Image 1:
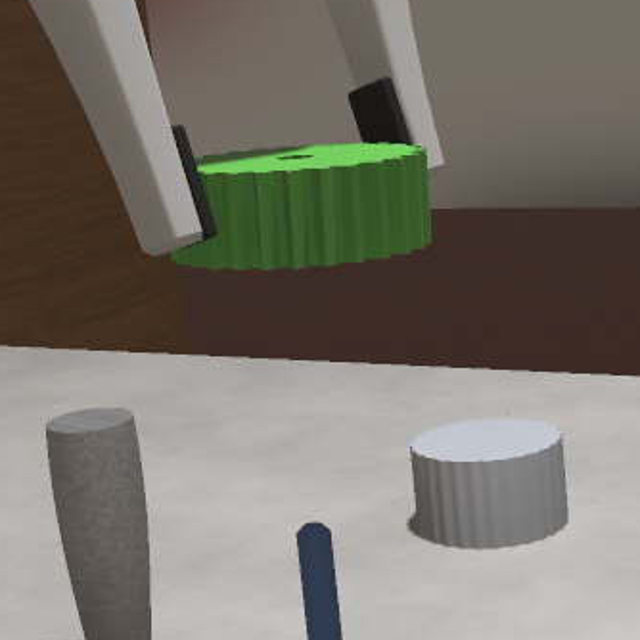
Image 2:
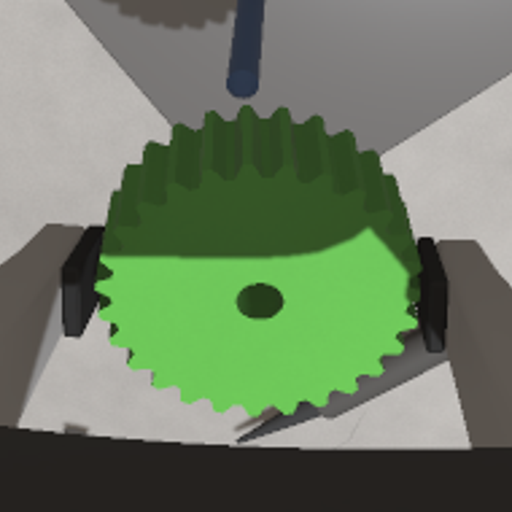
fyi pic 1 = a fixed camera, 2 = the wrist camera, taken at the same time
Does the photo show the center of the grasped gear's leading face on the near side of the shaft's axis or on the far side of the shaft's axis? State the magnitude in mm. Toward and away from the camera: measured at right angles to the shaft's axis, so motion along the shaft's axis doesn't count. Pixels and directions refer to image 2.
near side, 0.6 mm
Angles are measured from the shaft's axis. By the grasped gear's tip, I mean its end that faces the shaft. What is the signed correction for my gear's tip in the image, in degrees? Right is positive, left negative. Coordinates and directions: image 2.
3°
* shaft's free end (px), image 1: [312, 525]
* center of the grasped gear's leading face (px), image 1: [301, 248]
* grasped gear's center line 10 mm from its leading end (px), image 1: [296, 188]
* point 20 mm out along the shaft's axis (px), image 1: [300, 411]
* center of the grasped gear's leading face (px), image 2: [257, 236]
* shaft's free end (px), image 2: [242, 88]
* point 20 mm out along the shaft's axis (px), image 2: [236, 143]
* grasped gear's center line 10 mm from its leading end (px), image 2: [258, 278]
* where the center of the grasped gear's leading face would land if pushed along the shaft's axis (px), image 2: [265, 87]
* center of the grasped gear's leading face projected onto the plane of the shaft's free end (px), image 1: [329, 517]
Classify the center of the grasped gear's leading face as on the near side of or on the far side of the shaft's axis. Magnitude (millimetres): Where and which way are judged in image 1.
far side, 3.0 mm
